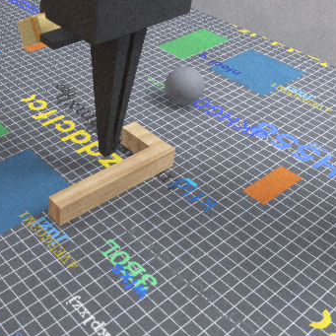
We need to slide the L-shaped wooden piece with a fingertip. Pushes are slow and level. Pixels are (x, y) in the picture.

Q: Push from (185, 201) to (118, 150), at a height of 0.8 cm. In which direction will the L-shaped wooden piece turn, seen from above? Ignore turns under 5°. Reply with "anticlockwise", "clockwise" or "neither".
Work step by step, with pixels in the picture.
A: In the picture, it goes mostly left.
The center of mass is at (121, 171).
The push's line passes above the center of mass.
Pushing left, above the center of mass, turns it counterclockwise.
Answer: anticlockwise
